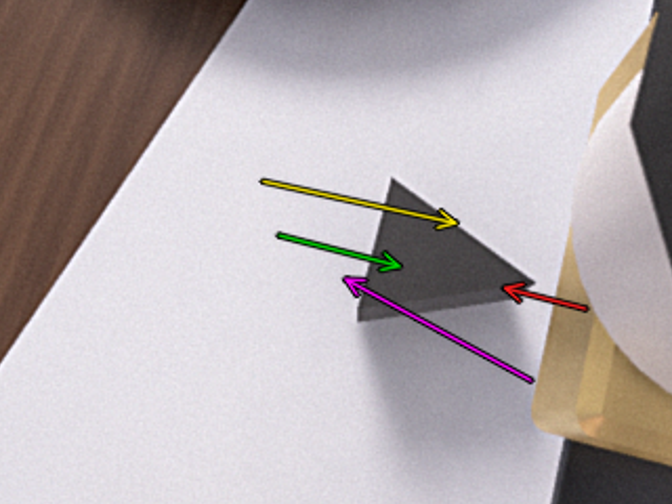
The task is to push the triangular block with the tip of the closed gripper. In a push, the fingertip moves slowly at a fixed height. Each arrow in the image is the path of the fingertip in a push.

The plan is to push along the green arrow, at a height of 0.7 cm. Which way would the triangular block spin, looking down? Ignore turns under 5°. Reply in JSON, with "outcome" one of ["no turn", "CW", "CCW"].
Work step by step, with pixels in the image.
The push goes from (279, 235) to (398, 265).
In the image, it goes mostly right.
The center of mass is at (423, 266). Projected to the push's height, it's at (421, 271).
The push's line passes through the center of mass.
Pushing right, through the center of mass, slides it with almost no turn.
Answer: {"outcome": "no turn"}
